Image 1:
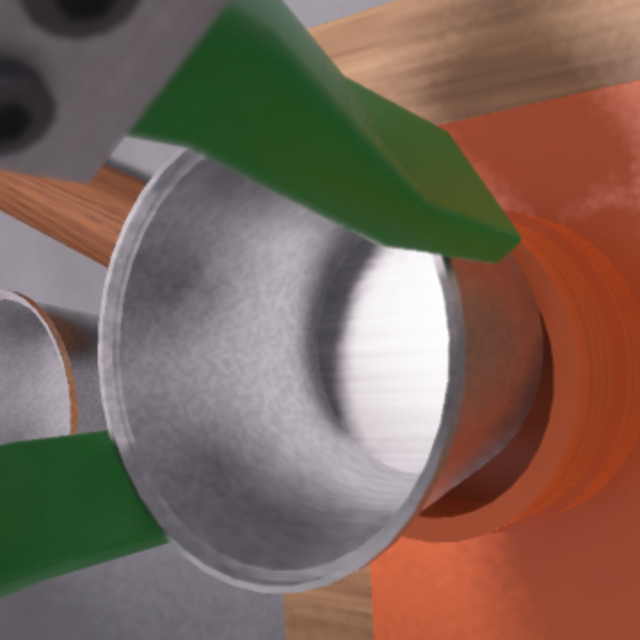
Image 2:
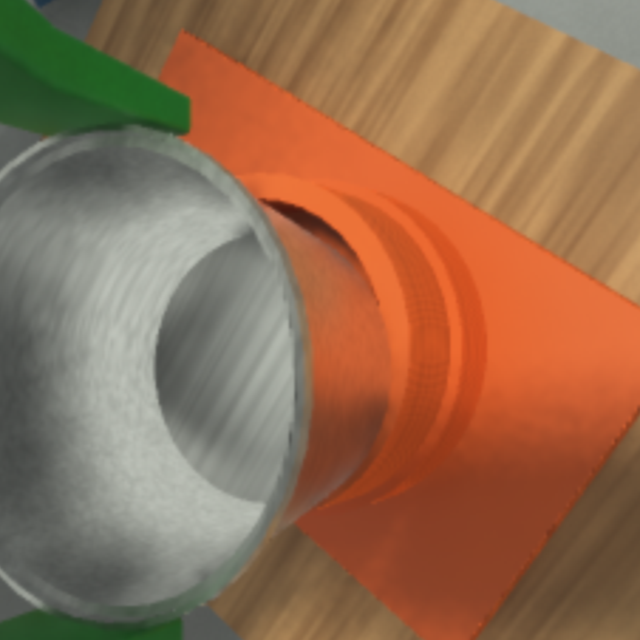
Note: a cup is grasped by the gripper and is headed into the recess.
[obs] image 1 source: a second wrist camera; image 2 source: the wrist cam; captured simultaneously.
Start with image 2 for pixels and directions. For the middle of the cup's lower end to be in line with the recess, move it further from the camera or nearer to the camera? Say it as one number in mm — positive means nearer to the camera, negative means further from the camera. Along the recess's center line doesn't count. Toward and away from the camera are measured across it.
-4

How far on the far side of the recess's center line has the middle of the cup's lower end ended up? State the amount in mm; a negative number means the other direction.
-4

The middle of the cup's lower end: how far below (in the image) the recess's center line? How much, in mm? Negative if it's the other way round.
4

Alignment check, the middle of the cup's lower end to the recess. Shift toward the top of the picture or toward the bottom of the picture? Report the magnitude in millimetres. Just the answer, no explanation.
Up, 4 mm

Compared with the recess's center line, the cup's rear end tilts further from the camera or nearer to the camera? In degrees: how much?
0 degrees

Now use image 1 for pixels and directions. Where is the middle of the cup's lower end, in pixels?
(421, 345)

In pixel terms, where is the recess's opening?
(422, 374)

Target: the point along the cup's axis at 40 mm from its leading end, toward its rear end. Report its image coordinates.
(264, 350)

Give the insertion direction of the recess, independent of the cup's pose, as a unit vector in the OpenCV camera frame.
[0.52, 0.01, 0.85]

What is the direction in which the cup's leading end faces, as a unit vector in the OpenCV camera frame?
[0.52, 0.01, 0.85]

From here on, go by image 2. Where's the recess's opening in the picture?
(248, 346)

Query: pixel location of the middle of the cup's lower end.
(263, 368)

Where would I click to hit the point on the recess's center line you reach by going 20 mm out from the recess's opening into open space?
(177, 347)

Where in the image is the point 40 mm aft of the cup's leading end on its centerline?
(100, 374)

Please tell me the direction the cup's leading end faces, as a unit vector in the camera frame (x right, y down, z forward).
[0.52, 0.01, 0.85]

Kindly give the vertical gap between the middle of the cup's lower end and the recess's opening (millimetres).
1 mm

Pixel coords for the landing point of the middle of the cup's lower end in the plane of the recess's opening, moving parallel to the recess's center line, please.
(267, 367)

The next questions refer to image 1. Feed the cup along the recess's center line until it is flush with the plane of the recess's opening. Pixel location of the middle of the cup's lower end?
(425, 345)
